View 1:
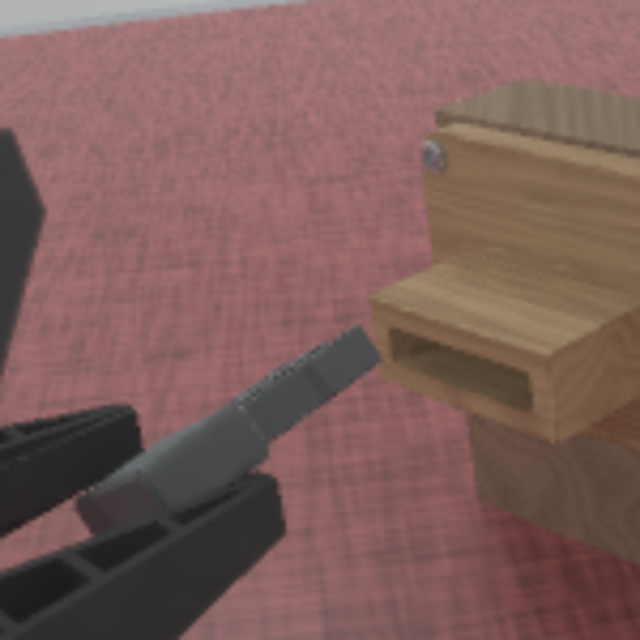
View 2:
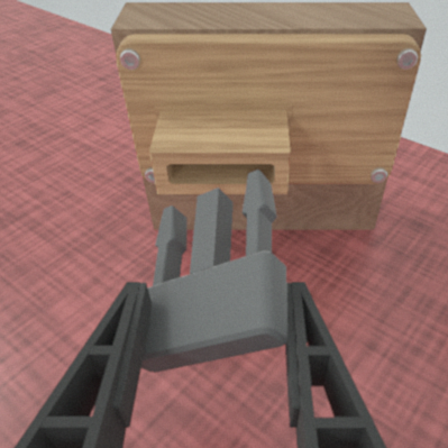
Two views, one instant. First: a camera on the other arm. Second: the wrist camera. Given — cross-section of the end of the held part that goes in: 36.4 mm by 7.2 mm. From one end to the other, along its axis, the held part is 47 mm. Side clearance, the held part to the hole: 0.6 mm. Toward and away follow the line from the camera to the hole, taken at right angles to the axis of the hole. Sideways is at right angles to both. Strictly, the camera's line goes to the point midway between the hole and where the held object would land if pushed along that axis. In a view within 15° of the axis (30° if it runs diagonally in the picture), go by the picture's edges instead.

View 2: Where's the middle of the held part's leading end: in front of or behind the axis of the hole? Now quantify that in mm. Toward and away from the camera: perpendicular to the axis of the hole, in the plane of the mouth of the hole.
13 mm in front
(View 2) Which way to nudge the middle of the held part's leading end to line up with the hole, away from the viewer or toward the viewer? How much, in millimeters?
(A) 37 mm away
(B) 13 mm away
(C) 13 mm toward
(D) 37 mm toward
B
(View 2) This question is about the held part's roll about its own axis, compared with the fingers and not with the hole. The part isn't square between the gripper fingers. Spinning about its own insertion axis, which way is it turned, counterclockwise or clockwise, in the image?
counterclockwise
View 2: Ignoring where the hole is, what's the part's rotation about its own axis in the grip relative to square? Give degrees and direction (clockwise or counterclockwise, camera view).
31.0° counterclockwise
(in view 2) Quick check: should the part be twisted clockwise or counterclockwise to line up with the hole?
clockwise
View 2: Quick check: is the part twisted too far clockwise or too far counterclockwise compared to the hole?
counterclockwise
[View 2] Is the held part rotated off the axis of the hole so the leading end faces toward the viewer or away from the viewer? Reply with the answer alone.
Toward
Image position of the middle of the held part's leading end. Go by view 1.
[330, 362]
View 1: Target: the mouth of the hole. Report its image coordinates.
[458, 368]
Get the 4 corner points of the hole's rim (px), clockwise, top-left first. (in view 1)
[387, 324], [530, 372], [534, 414], [392, 363]
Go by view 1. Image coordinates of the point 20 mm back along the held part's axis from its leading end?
[243, 424]
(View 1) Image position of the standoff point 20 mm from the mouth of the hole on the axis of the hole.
[378, 408]
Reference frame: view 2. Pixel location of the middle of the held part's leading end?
[215, 197]
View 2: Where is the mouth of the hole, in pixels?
[221, 174]
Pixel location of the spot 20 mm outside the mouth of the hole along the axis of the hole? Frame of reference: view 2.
[218, 211]
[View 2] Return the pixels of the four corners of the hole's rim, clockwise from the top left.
[165, 164], [275, 164], [274, 184], [169, 184]
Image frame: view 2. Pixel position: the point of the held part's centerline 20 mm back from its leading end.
[211, 256]
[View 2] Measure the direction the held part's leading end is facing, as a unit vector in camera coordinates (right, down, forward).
[0.01, -0.85, 0.52]
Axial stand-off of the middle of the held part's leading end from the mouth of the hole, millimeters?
30 mm
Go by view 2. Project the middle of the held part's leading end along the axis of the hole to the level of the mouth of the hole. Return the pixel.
[220, 141]
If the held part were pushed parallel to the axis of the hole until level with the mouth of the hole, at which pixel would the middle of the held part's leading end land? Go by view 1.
[453, 304]
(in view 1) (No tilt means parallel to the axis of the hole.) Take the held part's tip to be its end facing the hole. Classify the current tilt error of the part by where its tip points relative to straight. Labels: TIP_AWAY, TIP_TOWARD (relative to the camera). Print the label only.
TIP_TOWARD
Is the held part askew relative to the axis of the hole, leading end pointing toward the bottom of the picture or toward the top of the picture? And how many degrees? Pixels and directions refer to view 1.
9.4° up
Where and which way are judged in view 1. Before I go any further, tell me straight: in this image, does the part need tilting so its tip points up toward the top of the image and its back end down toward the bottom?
No
